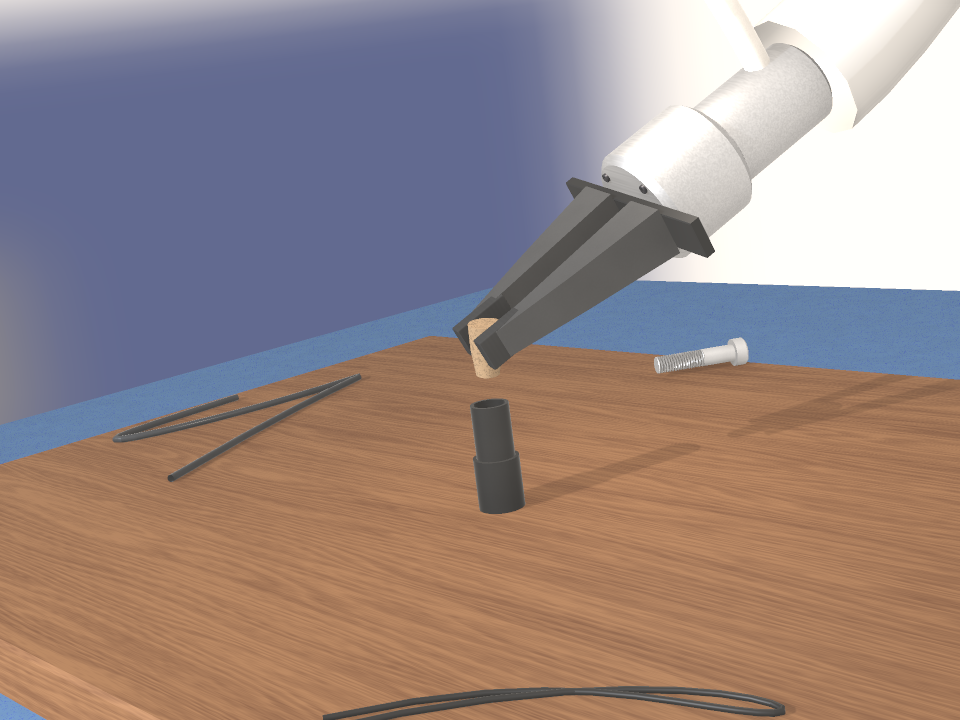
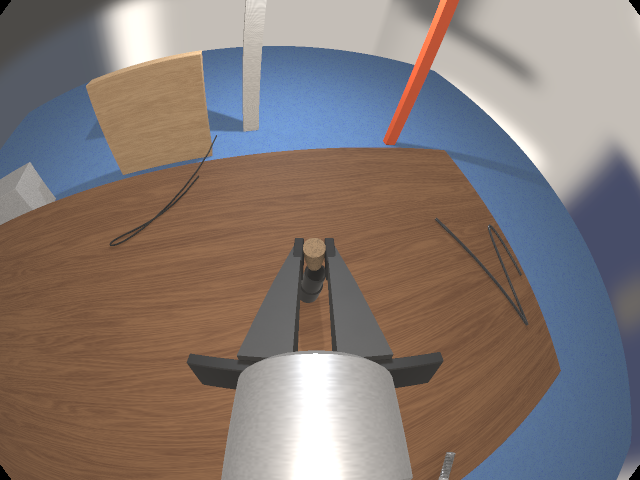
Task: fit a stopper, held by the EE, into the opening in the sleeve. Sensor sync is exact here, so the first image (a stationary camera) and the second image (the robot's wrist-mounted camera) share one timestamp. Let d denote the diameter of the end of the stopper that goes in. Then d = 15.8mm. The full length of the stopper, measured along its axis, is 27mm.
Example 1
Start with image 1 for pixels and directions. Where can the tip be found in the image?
(488, 373)
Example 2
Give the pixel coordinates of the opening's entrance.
(489, 403)
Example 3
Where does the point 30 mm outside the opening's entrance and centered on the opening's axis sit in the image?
(481, 346)
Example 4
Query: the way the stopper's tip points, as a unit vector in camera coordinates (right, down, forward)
[0.07, 0.93, 0.35]
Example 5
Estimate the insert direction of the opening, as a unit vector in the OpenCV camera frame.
[0.12, 0.97, 0.21]
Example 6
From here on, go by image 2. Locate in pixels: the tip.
(314, 264)
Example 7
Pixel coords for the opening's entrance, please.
(315, 272)
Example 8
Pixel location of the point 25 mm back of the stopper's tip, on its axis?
(314, 248)
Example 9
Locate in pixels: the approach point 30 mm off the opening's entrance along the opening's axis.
(321, 257)
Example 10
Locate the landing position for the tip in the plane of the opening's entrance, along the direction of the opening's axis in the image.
(311, 271)
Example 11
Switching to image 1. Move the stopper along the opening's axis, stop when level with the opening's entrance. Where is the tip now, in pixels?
(492, 404)
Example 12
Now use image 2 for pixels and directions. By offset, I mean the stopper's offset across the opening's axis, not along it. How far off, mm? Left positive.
4 mm
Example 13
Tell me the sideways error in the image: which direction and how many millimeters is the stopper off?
Left, 4 mm
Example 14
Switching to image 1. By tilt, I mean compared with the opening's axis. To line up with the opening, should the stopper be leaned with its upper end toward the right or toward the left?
Its upper end should be leaned toward the left.
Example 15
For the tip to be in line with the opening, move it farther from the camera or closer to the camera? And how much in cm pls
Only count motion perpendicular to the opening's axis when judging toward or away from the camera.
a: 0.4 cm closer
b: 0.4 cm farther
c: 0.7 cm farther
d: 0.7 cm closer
b
